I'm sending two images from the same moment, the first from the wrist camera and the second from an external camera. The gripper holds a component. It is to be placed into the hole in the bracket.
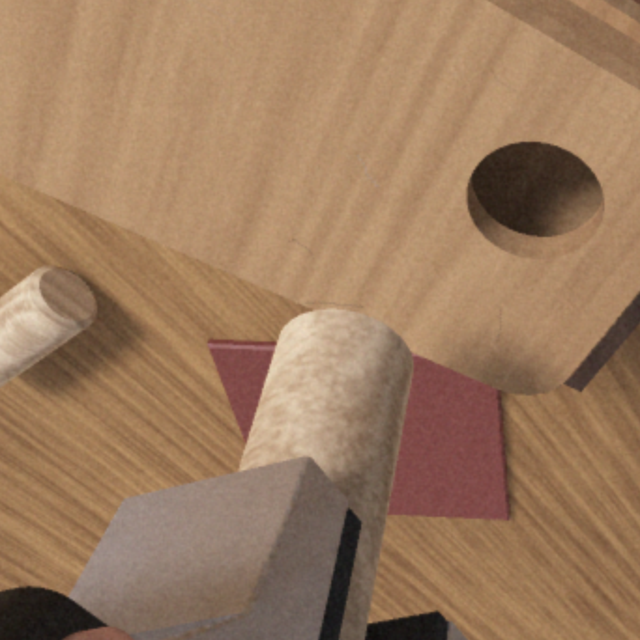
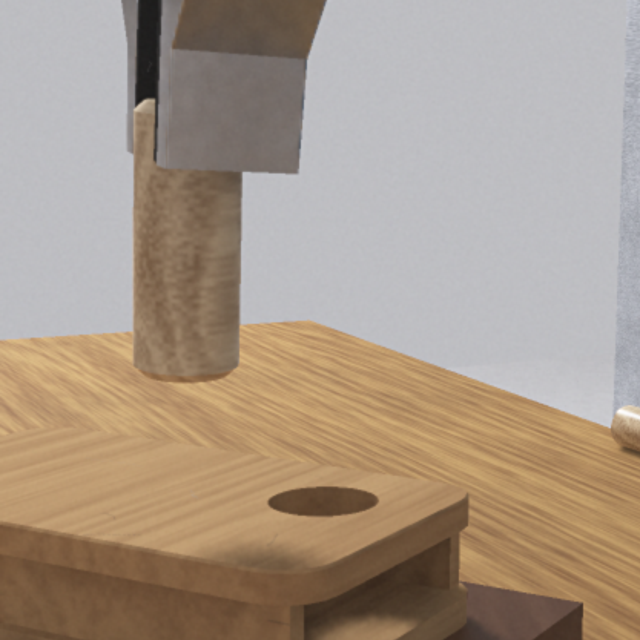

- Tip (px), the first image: [348, 349]
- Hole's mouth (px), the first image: [535, 203]
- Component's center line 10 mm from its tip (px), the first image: [331, 420]
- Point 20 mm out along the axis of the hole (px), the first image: [518, 317]
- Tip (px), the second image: [186, 372]
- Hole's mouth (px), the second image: [323, 501]
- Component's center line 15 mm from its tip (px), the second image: [187, 267]
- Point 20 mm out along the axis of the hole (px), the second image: [324, 367]
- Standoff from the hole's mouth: 20.0 mm
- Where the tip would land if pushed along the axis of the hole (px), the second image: [187, 511]
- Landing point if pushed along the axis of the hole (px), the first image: [383, 236]

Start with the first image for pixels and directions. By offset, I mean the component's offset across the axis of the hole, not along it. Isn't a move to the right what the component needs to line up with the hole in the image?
Yes

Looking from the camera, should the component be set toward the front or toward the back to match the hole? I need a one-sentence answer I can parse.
It should be set toward the front.

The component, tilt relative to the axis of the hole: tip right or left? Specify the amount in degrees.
2° left

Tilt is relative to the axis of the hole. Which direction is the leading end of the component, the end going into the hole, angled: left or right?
left
